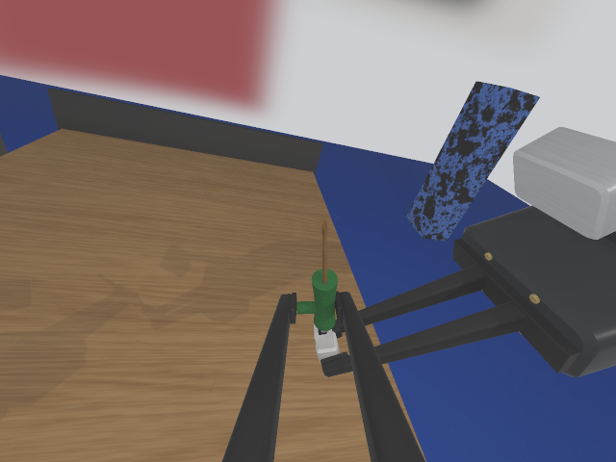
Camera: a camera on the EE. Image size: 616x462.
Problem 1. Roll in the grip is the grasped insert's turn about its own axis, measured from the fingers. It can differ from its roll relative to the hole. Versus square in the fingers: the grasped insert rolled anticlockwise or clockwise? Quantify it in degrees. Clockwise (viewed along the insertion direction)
Hard to tell from this view: somewhere between 27° clockwise and 9° anticlockwise. I'd look again from closer, or from another side.

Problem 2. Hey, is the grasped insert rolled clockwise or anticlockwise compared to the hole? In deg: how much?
Unclear from this view: somewhere between 32° clockwise and 4° anticlockwise. I'd look again from closer, or from another side.

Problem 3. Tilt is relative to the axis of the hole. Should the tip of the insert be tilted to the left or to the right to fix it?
The tip should be tilted to the right.

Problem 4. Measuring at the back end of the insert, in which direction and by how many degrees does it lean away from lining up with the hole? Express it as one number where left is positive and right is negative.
-8°

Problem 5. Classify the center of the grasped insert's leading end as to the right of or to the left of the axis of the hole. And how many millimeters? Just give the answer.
1 mm right

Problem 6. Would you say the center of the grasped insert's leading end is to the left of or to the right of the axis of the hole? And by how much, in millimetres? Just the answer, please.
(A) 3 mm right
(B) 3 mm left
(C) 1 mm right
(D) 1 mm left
C

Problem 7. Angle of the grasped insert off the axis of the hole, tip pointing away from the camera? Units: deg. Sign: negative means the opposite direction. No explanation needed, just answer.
6

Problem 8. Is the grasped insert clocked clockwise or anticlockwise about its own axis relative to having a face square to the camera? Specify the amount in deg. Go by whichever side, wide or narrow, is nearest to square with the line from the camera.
Unclear from this view: somewhere between 24° clockwise and 12° anticlockwise. I'd look again from closer, or from another side.

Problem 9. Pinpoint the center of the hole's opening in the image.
(322, 330)

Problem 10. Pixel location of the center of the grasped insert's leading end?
(324, 329)

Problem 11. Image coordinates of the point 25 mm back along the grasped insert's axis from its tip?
(324, 305)

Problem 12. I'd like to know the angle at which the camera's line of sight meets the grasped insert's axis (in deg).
27

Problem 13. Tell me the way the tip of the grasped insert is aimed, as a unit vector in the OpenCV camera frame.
[0.04, 0.73, 0.68]

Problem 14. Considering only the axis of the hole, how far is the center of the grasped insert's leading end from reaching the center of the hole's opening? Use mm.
1 mm

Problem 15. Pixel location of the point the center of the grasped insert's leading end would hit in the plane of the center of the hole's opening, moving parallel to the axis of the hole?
(324, 330)
